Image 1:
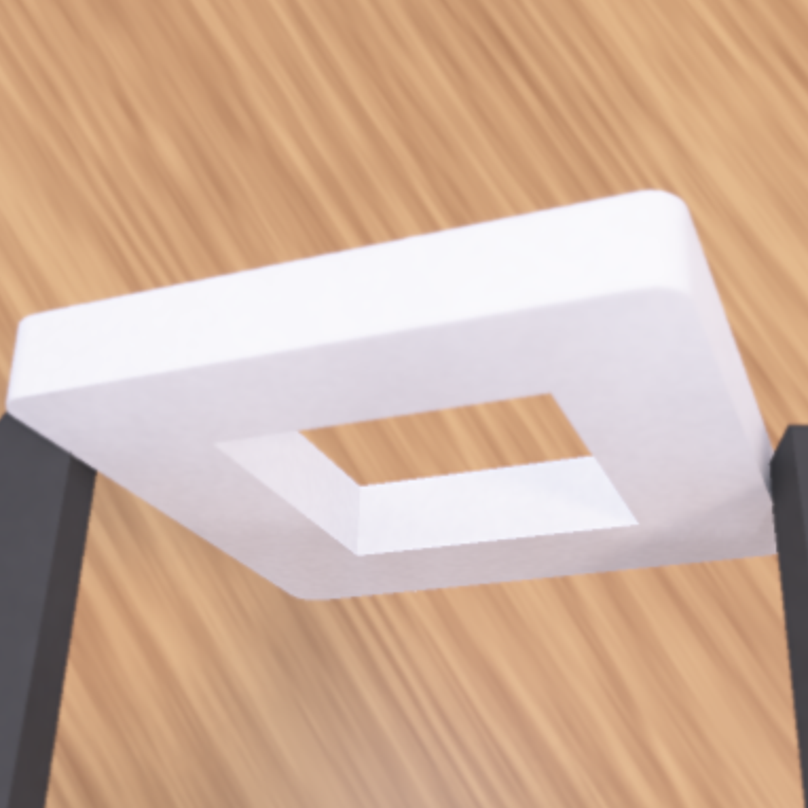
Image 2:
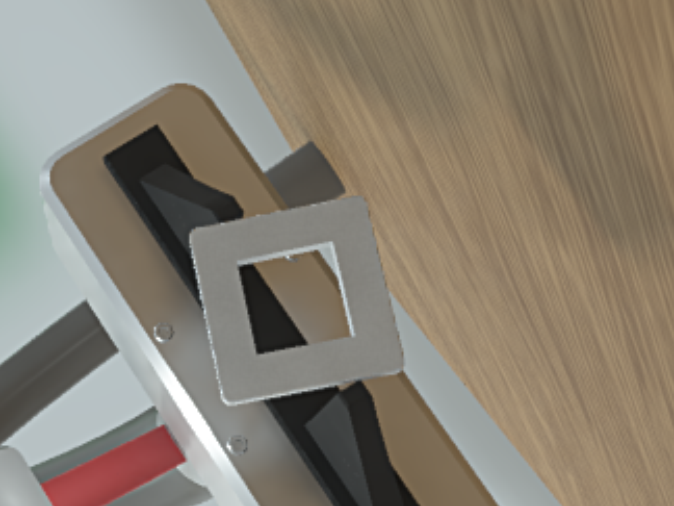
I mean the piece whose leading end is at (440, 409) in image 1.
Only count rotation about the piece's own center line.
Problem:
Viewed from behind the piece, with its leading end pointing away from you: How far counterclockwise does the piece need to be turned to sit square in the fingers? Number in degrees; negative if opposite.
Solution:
-22
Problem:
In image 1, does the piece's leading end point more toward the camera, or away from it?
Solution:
Away
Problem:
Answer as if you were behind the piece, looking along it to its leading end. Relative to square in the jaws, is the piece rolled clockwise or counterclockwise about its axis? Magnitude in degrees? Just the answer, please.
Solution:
Counterclockwise, 22°
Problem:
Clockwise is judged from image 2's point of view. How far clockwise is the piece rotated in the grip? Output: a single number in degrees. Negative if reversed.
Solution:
+22
